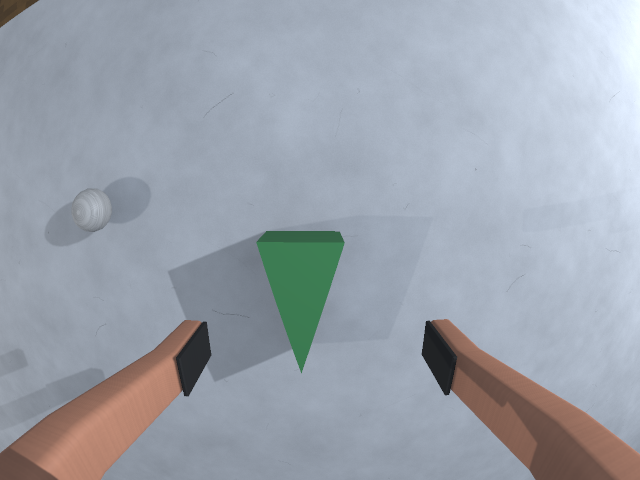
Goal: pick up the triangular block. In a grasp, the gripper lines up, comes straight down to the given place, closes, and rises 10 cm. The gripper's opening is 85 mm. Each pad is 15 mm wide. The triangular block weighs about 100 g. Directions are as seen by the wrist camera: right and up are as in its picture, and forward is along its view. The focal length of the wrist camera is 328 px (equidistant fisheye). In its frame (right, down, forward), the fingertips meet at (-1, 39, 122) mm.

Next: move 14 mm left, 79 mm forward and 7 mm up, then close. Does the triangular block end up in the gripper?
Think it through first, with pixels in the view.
Open fingertips: (227, 290) and (363, 290)
Their height above the table: 49 mm
Way in: clear.
Between the pads: nothing. They close 5 mm short of it.
Answer: No

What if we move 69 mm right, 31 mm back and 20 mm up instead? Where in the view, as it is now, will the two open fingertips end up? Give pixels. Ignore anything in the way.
(408, 308) and (607, 290)

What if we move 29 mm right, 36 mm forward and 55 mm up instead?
(289, 206) and (456, 208)

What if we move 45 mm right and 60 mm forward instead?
(322, 309) and (463, 304)

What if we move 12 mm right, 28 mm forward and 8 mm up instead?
(252, 306) and (430, 303)
